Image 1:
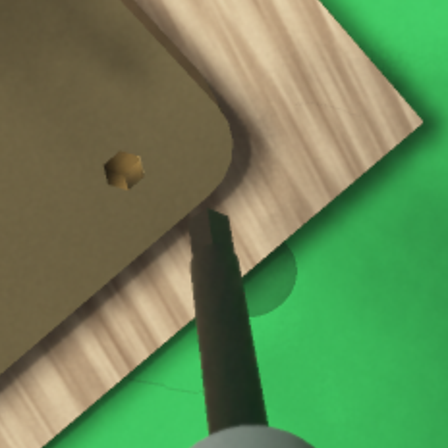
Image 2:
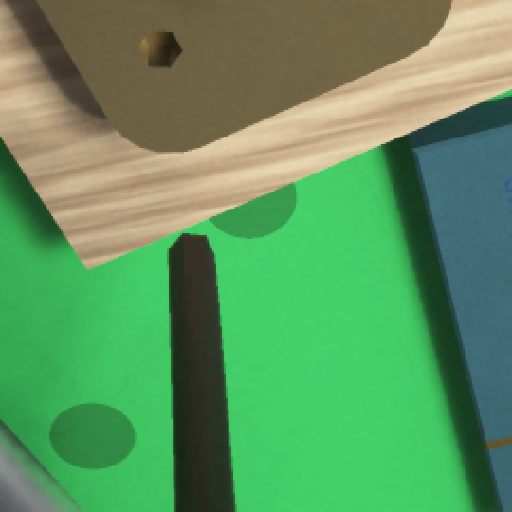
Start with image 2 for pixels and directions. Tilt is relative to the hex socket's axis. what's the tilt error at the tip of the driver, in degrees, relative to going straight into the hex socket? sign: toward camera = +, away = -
-5°
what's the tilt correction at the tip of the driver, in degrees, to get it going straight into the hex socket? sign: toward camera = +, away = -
+5°
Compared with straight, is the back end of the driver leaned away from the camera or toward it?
Toward the camera
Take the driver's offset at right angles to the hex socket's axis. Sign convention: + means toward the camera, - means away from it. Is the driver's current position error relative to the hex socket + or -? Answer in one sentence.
The error is -.
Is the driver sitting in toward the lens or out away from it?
out
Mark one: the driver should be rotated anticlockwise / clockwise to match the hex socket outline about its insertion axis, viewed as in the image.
anticlockwise
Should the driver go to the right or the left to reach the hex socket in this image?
The left
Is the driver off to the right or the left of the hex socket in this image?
The right
